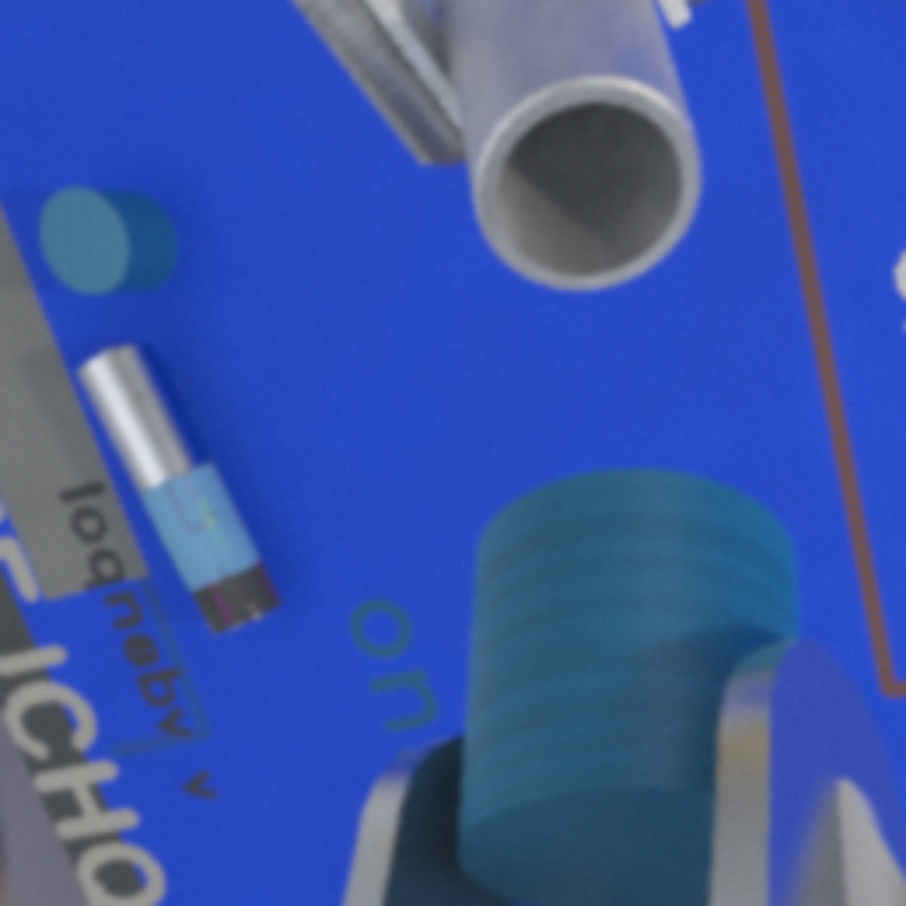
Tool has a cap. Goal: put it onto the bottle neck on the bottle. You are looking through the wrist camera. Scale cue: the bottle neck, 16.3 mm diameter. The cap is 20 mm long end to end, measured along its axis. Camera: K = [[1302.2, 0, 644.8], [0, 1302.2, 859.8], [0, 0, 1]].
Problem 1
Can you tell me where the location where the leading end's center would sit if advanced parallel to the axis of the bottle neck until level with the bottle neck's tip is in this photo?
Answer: [569, 270]
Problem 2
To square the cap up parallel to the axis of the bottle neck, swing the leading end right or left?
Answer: left
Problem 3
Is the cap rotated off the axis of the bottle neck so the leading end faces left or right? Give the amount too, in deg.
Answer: 11° right
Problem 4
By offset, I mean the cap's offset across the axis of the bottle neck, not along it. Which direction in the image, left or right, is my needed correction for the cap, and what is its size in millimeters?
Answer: Right, 2.8 mm
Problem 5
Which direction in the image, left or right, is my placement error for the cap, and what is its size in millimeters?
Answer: Left, 2.8 mm
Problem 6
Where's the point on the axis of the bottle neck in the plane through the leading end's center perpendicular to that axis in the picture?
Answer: [665, 499]
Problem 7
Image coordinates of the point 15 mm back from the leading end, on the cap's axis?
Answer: [635, 778]
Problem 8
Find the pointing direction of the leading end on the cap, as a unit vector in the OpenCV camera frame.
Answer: [0.00, -0.93, 0.37]
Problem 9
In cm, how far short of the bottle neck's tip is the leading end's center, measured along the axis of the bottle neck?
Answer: 2.88 cm
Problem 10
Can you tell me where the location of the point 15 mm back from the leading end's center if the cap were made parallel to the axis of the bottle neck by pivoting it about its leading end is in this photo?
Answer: [679, 763]
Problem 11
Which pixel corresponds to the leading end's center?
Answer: [636, 568]
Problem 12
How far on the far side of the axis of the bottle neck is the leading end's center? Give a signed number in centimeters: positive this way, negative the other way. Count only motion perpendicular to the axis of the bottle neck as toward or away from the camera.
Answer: 0.56
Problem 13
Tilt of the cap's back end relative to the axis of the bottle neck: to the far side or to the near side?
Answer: far side
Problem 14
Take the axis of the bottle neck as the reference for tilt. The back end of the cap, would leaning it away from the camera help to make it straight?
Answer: No
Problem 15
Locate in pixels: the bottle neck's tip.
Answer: [590, 194]
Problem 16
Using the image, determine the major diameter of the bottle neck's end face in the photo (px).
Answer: 232
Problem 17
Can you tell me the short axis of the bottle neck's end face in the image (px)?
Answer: 207
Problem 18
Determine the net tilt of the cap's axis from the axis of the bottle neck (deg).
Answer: 12
